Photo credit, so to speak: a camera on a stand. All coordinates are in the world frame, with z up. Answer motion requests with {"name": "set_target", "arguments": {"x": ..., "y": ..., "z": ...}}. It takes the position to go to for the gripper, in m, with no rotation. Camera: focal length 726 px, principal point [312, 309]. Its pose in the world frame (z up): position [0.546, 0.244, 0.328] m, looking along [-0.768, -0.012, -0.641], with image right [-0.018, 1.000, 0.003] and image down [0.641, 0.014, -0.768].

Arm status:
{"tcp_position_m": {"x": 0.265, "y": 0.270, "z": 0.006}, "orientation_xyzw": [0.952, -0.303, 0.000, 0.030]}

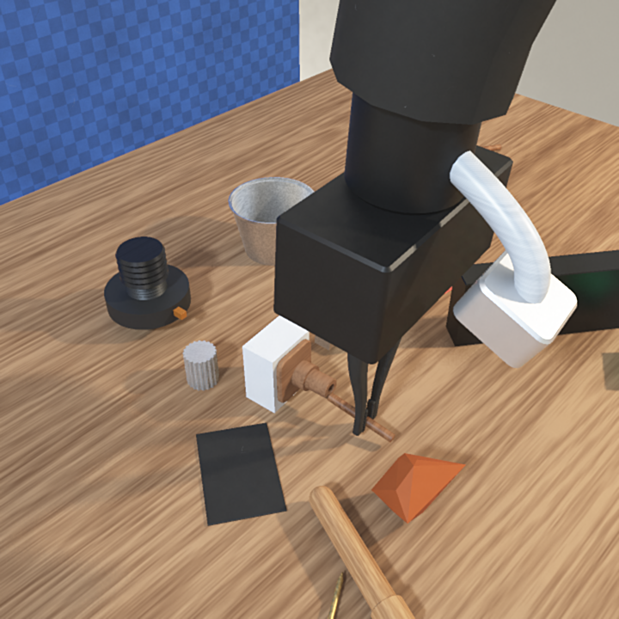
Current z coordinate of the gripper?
0.006 m
